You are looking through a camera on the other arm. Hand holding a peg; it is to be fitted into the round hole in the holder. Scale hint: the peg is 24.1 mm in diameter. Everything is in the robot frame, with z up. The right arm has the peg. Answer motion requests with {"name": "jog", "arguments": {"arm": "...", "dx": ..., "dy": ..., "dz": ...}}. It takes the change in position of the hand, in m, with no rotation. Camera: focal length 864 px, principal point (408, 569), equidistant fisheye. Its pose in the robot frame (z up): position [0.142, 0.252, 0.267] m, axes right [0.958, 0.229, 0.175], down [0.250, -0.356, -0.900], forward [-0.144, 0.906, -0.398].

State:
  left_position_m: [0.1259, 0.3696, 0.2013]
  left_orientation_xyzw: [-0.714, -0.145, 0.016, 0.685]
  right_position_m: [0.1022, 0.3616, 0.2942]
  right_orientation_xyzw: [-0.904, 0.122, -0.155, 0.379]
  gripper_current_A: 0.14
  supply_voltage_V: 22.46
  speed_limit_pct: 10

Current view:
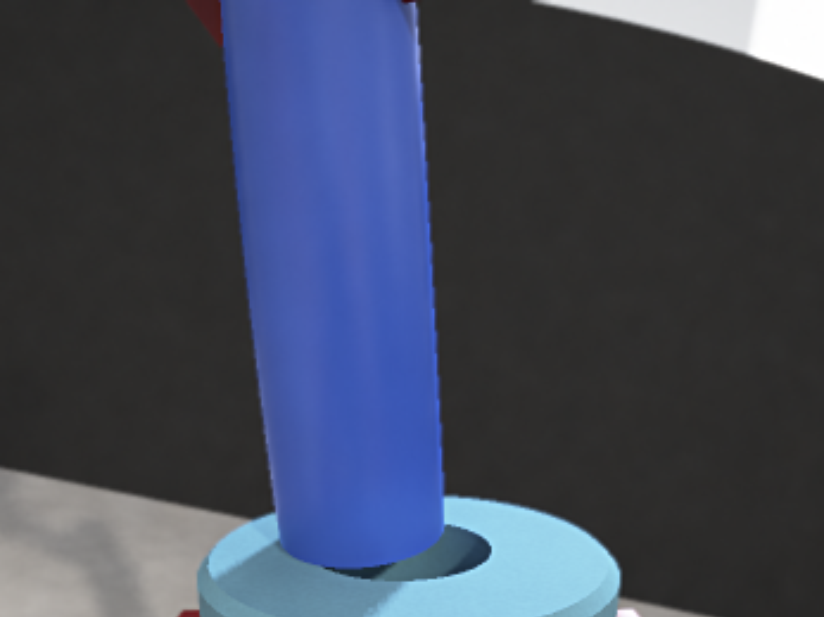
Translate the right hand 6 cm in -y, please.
{"name": "jog", "arguments": {"arm": "right", "dx": 0.0000, "dy": -0.0600, "dz": 0.0000}}
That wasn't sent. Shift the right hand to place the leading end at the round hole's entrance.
{"name": "jog", "arguments": {"arm": "right", "dx": 0.0063, "dy": -0.0015, "dz": -0.0007}}
